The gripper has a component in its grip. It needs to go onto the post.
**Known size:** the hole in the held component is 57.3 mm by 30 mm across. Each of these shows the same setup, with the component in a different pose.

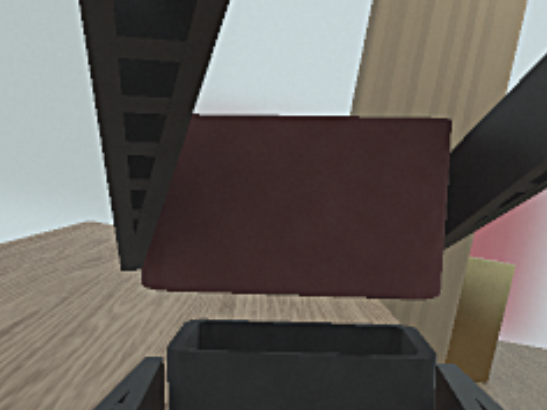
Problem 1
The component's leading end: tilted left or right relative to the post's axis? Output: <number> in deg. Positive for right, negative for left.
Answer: 0

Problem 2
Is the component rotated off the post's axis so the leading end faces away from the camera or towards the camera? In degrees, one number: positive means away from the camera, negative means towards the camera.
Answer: 1

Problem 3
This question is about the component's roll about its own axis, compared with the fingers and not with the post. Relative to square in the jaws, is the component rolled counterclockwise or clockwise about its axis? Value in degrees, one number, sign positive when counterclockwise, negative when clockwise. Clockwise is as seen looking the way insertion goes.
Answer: -23

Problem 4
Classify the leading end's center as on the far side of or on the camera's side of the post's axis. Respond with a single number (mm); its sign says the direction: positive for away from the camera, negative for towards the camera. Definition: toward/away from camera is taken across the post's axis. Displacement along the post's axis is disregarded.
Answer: 0.0
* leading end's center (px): (289, 279)
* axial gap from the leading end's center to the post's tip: 13.0 mm

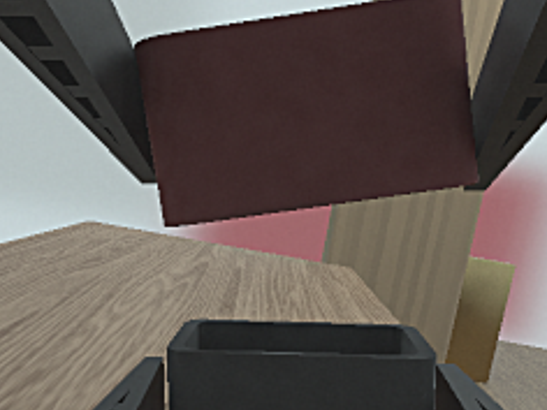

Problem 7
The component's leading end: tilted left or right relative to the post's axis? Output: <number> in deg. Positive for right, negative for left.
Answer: 9

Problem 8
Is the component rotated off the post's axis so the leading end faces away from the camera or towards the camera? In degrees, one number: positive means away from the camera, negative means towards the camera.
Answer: 1

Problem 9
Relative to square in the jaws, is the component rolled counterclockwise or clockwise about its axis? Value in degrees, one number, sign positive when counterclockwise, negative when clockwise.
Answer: 8

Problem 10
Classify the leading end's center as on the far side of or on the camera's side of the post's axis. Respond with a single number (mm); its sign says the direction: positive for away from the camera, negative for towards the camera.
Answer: -4.2
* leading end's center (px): (315, 201)
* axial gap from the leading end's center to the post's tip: 30.6 mm

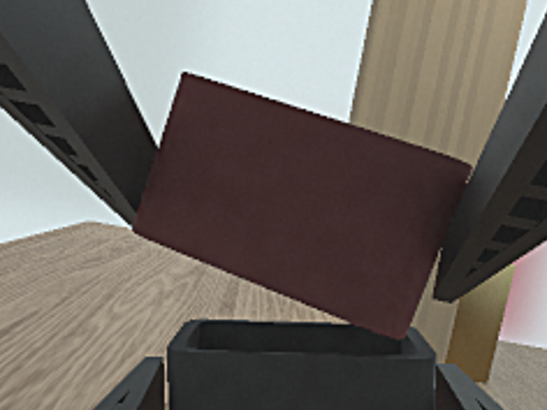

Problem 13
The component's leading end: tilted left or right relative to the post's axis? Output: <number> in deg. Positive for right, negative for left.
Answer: -19

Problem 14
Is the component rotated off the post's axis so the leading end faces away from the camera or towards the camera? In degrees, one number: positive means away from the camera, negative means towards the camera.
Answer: 0

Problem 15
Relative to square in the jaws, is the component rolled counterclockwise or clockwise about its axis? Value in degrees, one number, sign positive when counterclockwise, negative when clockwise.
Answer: -5

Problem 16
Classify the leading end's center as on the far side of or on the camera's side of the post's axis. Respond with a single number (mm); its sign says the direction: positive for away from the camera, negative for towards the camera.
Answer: -1.1
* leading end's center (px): (274, 276)
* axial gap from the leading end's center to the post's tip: 13.8 mm

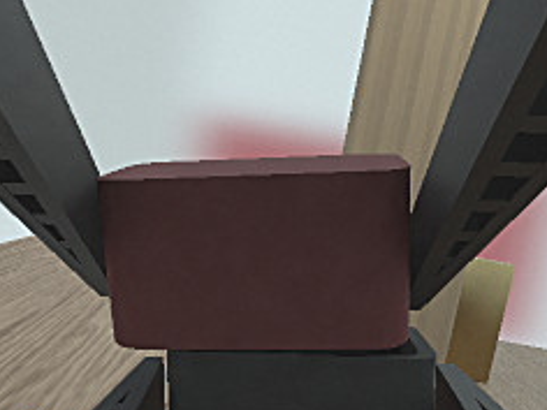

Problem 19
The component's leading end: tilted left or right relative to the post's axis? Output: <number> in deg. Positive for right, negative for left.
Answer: 3

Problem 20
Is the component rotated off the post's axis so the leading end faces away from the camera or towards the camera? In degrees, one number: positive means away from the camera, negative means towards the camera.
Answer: 7

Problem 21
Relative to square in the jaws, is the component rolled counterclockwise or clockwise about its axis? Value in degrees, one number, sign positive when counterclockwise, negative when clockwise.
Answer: -3

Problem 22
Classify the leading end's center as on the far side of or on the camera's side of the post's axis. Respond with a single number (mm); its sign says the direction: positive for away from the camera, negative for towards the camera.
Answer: -0.5
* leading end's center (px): (263, 319)
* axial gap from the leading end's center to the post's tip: 3.8 mm

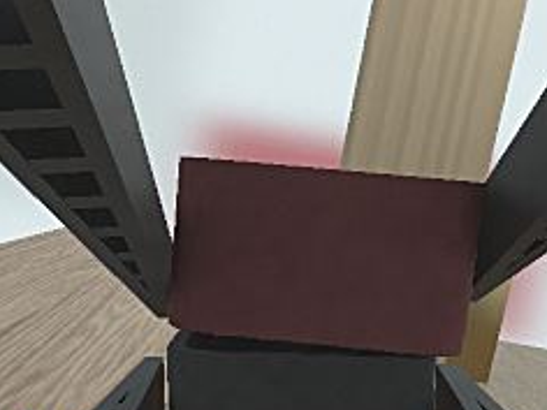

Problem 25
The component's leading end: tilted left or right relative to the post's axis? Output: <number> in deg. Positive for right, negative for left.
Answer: -4

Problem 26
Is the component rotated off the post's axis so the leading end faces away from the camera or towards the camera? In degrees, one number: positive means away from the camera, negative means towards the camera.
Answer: 0

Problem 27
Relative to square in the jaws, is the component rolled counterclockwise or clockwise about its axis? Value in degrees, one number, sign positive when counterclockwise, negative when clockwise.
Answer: -5

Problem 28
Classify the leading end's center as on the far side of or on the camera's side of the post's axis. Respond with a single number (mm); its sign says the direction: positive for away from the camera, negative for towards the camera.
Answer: 0.4
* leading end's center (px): (311, 324)
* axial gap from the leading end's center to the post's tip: 2.8 mm

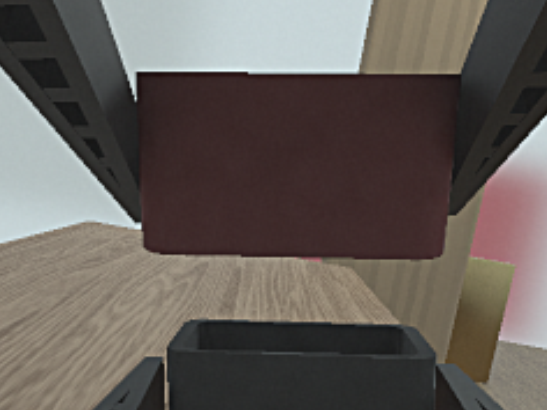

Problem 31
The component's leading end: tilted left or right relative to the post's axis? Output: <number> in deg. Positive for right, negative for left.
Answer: 0

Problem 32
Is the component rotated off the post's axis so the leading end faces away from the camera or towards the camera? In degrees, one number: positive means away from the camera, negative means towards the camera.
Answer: 9

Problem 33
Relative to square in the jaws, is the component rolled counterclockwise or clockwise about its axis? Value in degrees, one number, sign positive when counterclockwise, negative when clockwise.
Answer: 0

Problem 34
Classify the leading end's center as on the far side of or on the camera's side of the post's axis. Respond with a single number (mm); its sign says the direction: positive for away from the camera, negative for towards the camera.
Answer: 0.1
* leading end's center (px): (290, 236)
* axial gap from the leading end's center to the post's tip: 22.7 mm

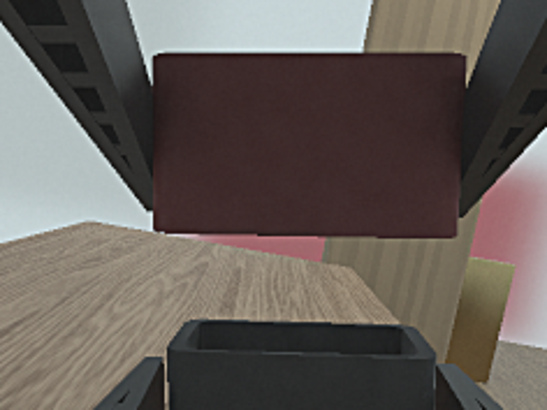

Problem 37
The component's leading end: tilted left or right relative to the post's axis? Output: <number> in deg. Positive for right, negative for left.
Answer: 0

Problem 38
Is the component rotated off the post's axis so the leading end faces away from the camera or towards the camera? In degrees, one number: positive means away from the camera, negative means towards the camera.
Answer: 0

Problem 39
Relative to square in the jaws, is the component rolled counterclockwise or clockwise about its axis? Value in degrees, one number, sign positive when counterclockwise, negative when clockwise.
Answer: 0

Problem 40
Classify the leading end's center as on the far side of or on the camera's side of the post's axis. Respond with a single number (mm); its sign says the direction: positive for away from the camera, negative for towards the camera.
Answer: 0.0
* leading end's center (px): (302, 229)
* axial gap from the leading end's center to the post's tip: 24.3 mm

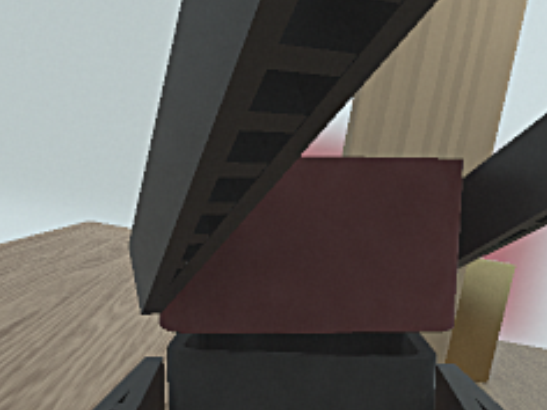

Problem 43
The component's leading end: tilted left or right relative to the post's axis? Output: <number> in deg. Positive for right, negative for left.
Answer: 0

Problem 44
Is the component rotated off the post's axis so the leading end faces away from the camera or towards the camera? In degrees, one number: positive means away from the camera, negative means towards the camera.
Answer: 0

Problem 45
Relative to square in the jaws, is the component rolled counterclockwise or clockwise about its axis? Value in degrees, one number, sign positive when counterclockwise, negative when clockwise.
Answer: -25

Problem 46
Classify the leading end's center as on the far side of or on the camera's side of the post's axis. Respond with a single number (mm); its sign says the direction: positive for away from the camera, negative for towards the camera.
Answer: 0.2
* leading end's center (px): (301, 314)
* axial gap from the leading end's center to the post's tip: 5.2 mm
